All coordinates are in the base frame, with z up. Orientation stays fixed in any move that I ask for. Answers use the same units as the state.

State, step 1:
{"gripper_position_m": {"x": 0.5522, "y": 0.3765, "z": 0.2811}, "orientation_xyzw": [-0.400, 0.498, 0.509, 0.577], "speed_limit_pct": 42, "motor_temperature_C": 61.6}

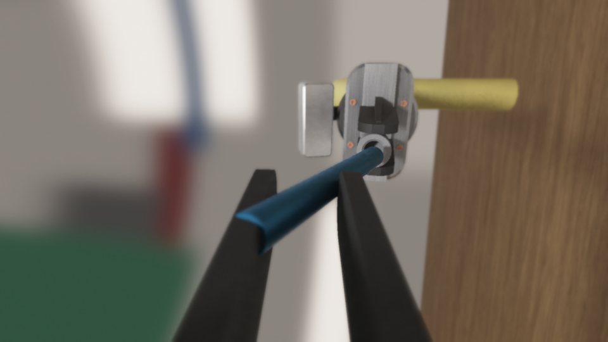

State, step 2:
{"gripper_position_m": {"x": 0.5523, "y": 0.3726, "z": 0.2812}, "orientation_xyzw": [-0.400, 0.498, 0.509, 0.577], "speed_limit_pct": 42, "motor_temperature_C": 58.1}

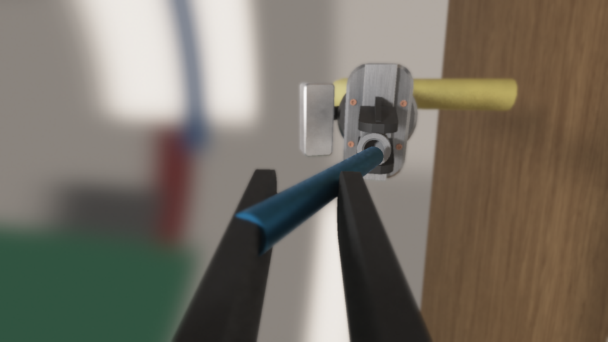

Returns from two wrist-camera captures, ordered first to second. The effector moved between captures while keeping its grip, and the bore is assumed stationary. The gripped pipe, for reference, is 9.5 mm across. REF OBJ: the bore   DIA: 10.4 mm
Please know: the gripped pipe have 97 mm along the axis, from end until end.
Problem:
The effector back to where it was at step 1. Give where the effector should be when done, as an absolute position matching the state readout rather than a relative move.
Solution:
{"x": 0.5522, "y": 0.3765, "z": 0.2811}
